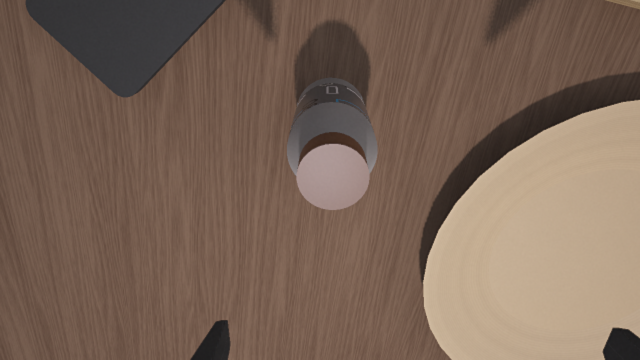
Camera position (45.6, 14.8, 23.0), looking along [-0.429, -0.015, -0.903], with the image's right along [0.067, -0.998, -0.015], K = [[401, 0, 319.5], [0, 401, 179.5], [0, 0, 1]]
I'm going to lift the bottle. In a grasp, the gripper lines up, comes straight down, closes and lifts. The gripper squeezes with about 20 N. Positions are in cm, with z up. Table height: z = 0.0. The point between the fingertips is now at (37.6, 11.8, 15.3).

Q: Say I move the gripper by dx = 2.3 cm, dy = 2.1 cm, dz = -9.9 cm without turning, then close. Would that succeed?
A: Yes
